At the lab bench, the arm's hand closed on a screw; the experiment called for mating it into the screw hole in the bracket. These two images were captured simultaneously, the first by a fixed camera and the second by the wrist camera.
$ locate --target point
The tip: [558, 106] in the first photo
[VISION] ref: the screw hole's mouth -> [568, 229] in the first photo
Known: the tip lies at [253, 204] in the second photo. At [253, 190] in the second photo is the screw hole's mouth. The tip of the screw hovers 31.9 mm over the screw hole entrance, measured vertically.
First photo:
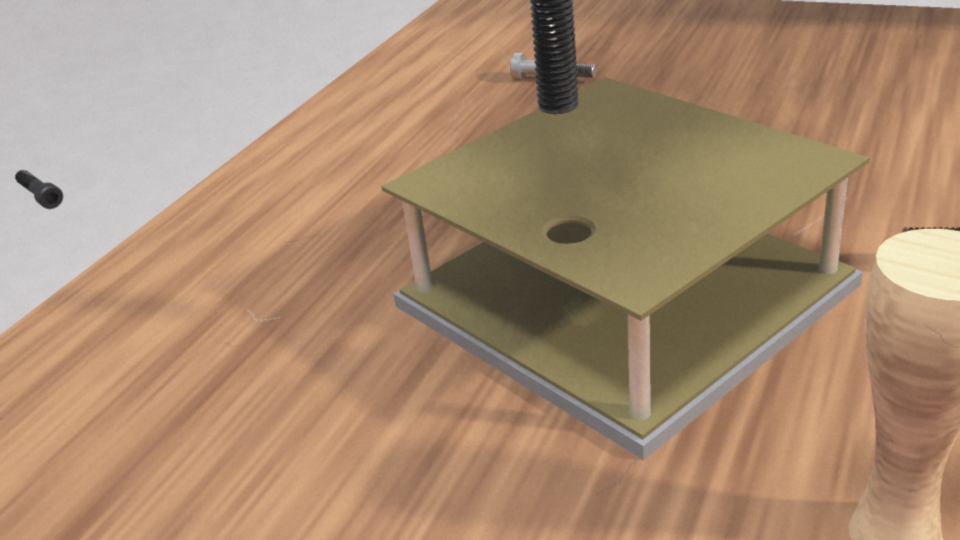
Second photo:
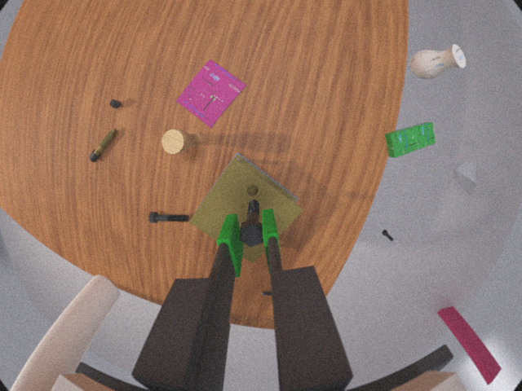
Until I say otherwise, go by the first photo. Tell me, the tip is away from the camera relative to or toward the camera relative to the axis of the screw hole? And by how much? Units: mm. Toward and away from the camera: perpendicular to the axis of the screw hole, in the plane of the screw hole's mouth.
4.0 mm away
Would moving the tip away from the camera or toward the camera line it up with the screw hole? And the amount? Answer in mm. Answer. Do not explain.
4.0 mm toward
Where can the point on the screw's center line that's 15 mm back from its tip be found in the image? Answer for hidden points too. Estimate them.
[554, 45]
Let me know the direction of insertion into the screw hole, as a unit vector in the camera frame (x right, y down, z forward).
[0.10, 0.83, 0.55]
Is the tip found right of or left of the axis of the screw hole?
Left
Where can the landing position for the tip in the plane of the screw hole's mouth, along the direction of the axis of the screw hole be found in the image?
[565, 221]
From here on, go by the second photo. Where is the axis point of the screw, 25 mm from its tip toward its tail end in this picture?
[253, 215]
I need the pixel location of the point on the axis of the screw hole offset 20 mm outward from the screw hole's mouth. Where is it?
[252, 196]
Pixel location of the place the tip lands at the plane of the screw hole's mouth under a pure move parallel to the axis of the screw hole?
[254, 194]
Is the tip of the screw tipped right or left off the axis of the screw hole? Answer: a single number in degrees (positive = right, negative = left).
0
